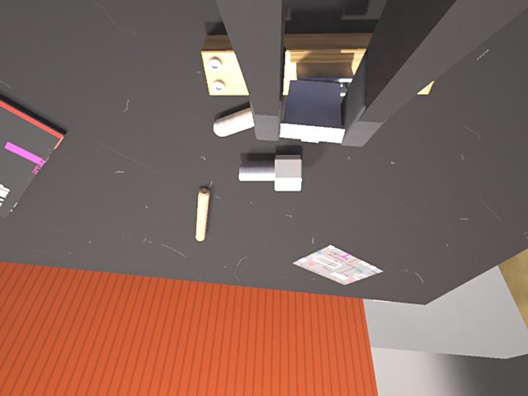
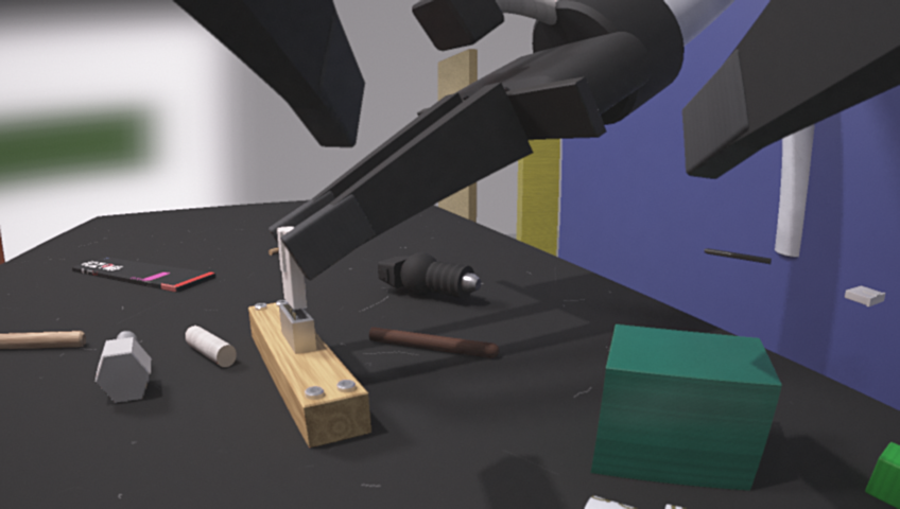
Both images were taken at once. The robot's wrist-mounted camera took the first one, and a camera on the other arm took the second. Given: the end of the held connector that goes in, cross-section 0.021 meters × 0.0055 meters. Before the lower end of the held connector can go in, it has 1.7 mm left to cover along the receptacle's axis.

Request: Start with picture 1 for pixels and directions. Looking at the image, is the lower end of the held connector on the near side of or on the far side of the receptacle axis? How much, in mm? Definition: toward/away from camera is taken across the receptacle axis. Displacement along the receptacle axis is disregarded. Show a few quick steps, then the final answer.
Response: Picture 1: leading end at (313, 87), receptacle at (324, 87)
Picture 2: leading end at (295, 303), receptacle at (295, 311)
Let g be the gap along the axis, d the offset away from picture 1's camera, and s the offset to the right in picture 1
s ≈ -4.2 mm
In picture 1 it looks -1.2 mm out along the axis: 0.54 g + 0.84 d + 0.02 s = -1.2
In picture 2 it looks 3.2 mm out along the axis: 0.95 g - 0.14 d - 0.29 s = 3.2
Solving: g = 1.7 mm, d = -2.4 mm
Final answer: 2.4 mm to the near side
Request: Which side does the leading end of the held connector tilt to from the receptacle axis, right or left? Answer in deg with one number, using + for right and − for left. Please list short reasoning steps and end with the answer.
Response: Leading end at (313, 87)
20 mm back along its center line: (312, 116)
If it were straight, that would be at (317, 116)
The difference has a component of 4.7 px left
At about 2.68 px/mm, that's 4.7 / 2.68 = 1.8 mm
Its back end leans asin(1.8 / 20) = 5° that way, so its leading end points right
Final answer: 5
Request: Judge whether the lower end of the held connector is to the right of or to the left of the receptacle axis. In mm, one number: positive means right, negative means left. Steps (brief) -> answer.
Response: Leading end at (313, 87), receptacle at (324, 87)
Gap along the axis ≈ 1.7 mm
Pushed straight in, it lands at (313, 84)
Its miss has a component of 10.2 px left
Scale that way ≈ 2.41 px/mm
Offset = 10.2 / 2.41 = 4.2 mm
Final answer: -4.2
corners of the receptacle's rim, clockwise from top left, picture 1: (299, 81), (350, 81), (348, 93), (298, 93)
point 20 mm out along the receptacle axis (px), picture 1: (328, 117)
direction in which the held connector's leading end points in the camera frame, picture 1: [0.13, -0.78, 0.61]
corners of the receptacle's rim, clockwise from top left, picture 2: (282, 304), (295, 302), (309, 318), (294, 320)
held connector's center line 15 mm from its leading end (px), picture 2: (291, 266)
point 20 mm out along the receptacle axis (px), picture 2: (291, 262)
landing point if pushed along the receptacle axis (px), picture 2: (295, 307)
